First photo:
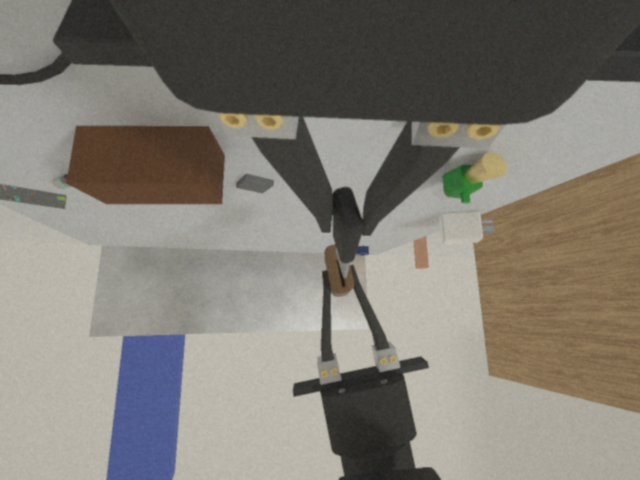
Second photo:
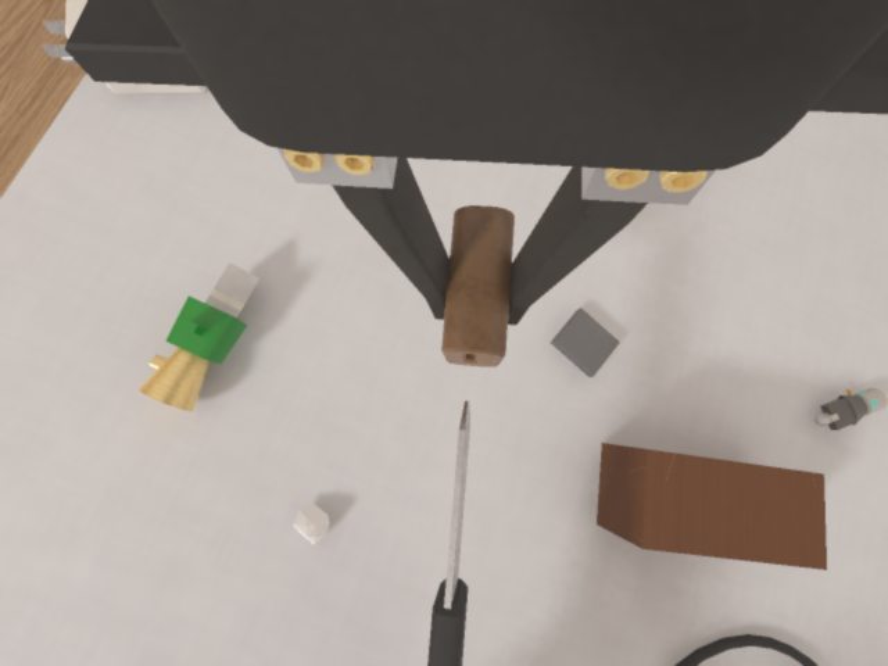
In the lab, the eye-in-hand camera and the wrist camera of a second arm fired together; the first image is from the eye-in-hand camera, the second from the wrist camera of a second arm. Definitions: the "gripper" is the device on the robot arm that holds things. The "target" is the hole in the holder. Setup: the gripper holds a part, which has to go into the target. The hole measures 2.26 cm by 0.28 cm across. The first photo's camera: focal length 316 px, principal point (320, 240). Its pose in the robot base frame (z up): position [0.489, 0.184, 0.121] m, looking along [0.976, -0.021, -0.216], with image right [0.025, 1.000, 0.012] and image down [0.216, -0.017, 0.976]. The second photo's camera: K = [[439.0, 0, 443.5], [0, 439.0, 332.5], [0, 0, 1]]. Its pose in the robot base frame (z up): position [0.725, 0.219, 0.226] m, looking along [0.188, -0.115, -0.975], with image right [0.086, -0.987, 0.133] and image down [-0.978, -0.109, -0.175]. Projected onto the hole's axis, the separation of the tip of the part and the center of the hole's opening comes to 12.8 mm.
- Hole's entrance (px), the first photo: (340, 272)
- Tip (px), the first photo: (340, 266)
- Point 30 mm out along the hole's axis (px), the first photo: (342, 266)
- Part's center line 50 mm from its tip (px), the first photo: (342, 249)
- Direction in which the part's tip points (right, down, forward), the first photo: [0.03, 0.29, 0.96]
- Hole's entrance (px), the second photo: (470, 358)
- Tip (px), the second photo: (467, 400)
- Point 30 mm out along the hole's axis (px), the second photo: (462, 457)
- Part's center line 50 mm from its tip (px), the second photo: (453, 567)
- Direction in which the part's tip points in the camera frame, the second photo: [0.09, -0.99, 0.11]
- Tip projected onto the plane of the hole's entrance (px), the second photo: (470, 359)
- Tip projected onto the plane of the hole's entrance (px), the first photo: (340, 268)
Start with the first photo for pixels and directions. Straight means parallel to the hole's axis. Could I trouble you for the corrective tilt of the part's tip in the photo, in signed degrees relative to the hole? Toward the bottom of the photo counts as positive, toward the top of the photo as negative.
-3°
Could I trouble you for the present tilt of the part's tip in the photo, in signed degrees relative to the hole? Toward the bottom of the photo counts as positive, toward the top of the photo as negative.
+3°
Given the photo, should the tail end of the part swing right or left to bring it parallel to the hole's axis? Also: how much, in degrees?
Right, 1 degree
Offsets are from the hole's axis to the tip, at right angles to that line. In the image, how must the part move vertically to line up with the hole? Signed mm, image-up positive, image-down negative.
-3 mm
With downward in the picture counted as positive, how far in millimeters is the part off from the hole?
-3 mm
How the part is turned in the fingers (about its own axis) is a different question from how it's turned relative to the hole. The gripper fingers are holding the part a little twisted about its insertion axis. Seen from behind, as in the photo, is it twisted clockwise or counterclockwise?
Counterclockwise
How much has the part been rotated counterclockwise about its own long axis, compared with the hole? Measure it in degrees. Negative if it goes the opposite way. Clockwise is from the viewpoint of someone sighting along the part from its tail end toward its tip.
4
